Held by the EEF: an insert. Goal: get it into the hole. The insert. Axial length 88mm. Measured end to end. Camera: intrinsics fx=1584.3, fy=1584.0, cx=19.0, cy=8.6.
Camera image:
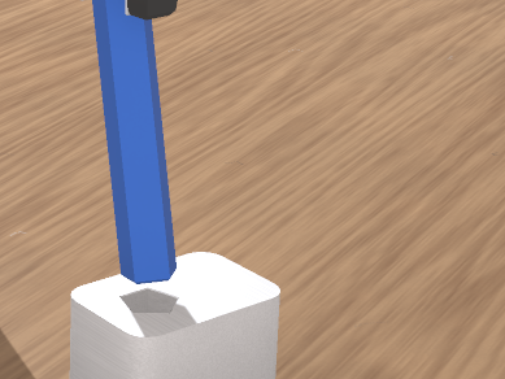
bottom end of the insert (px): (150, 276)
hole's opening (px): (149, 301)
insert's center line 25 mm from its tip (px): (139, 175)
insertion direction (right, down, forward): [-0.01, 0.96, 0.27]
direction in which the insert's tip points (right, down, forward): [0.11, 0.99, 0.11]
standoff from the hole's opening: 7 mm
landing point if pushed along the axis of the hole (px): (149, 301)

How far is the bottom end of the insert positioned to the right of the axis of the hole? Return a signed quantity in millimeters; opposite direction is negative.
0

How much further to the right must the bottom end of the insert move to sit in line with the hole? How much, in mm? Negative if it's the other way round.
0

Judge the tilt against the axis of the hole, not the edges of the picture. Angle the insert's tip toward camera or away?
away

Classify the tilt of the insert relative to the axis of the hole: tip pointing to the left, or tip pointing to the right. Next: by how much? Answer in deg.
7° right

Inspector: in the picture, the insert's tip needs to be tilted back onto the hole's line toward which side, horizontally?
Left
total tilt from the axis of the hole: 11°
